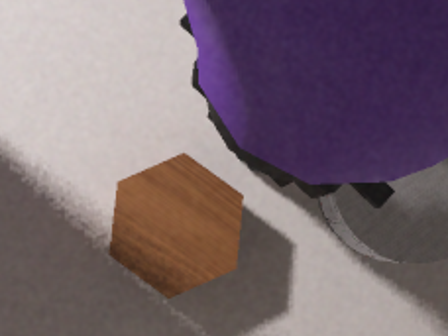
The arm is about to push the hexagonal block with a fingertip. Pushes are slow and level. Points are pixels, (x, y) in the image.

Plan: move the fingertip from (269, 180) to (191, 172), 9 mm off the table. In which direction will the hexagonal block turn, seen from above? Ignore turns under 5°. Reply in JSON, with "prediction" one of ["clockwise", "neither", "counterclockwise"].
{"prediction": "counterclockwise"}
